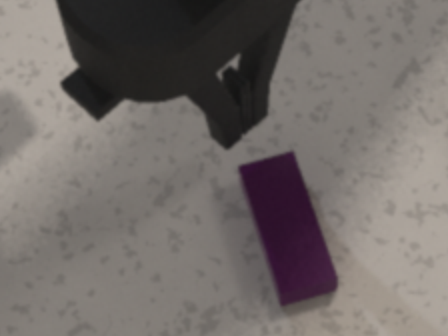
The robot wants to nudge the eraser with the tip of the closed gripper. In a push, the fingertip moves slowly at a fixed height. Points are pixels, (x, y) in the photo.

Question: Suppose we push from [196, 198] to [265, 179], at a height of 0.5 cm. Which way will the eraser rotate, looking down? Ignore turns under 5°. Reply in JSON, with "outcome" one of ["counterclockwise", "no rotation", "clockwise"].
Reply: {"outcome": "clockwise"}
